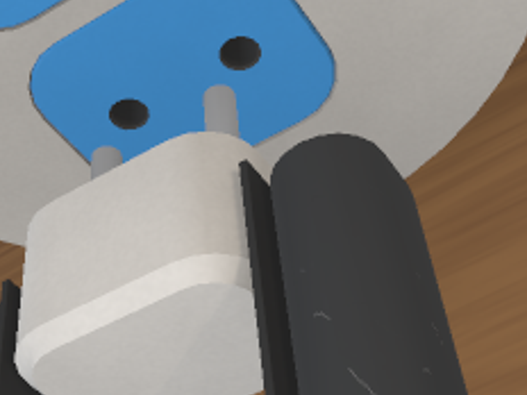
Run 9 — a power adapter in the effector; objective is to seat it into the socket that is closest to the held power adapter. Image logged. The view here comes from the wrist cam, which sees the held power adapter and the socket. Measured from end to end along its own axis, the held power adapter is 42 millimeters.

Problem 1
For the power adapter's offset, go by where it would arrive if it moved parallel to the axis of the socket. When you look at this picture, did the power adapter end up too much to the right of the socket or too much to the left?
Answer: left

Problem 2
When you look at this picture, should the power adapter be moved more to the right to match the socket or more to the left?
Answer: right

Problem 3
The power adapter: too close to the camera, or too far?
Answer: Too far

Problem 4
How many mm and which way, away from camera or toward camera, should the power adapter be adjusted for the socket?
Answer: 2 mm toward the camera.

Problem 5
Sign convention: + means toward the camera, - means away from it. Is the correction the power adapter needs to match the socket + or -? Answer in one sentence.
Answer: The correction is +.
